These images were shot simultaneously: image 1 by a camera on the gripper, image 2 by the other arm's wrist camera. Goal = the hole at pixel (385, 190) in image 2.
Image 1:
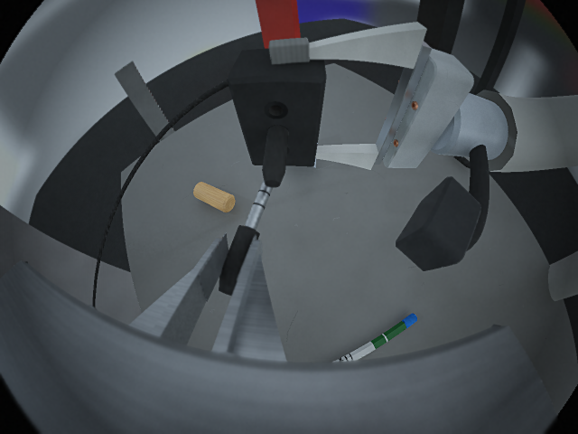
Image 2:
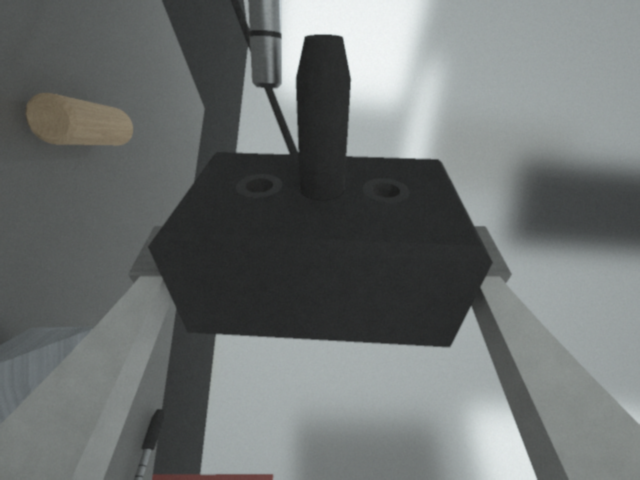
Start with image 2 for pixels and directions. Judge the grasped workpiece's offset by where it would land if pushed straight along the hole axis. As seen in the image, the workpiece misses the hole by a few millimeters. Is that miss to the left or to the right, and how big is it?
To the left, 27.9 mm

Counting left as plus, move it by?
-27.9 mm

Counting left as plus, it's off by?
27.9 mm

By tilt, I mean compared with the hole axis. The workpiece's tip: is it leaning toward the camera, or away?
toward

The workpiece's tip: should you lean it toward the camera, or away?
away

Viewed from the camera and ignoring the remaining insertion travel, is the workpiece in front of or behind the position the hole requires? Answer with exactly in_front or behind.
behind

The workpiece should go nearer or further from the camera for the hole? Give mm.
Nearer, 3.8 mm.
